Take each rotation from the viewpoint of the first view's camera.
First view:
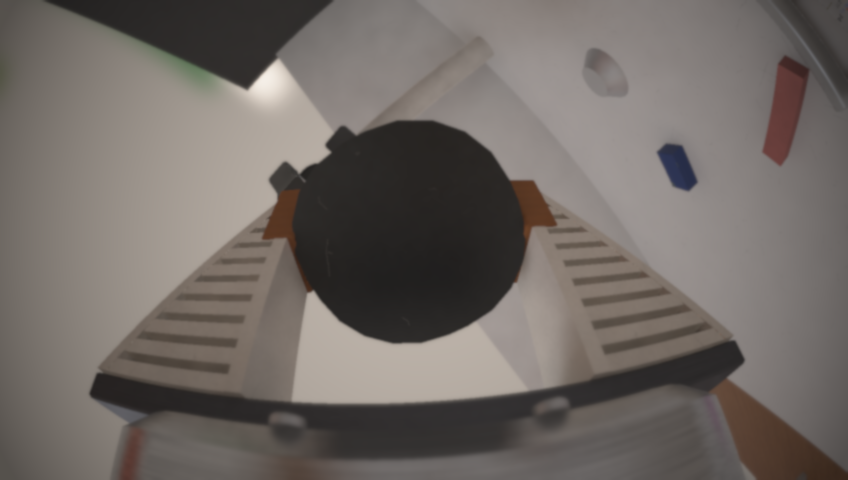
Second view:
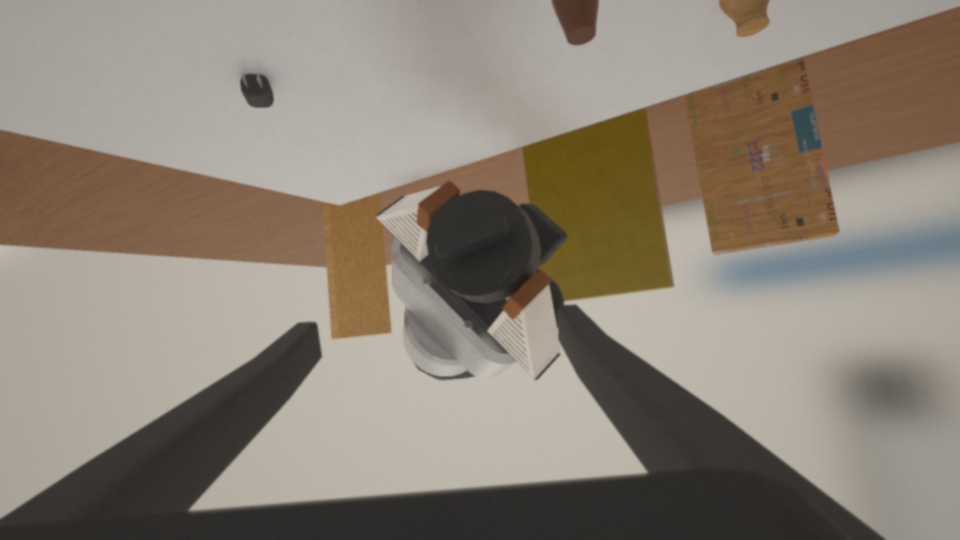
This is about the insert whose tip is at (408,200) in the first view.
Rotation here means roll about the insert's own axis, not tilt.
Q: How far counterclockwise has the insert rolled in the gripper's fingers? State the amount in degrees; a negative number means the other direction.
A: 25

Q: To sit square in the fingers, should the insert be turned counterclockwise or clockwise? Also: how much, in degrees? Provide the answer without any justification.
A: Clockwise, 25°
